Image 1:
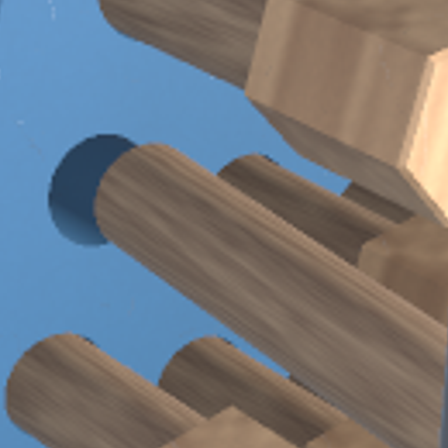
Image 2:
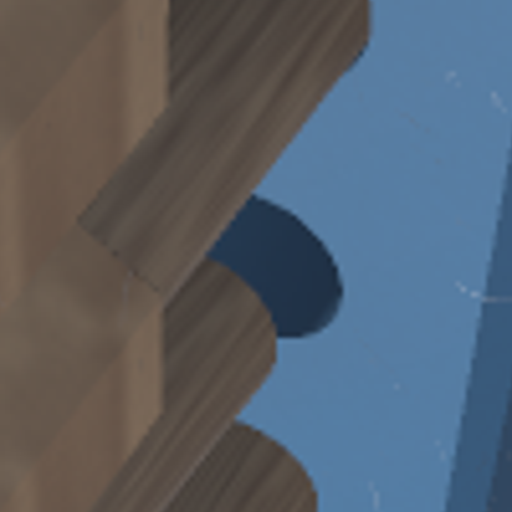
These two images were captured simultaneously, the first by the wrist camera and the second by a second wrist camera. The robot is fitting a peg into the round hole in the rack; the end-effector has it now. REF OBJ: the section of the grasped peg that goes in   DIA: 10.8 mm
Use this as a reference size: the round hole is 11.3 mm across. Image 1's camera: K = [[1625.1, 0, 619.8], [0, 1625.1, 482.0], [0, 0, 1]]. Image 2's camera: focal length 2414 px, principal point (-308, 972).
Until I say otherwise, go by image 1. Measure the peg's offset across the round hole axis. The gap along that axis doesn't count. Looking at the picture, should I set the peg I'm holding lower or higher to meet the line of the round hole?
lower
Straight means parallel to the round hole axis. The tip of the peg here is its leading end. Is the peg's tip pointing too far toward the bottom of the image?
No
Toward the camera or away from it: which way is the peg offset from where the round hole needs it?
Away
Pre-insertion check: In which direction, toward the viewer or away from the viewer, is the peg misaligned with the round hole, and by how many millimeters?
Away from the viewer, 1 mm
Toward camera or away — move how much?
1 mm toward the camera.
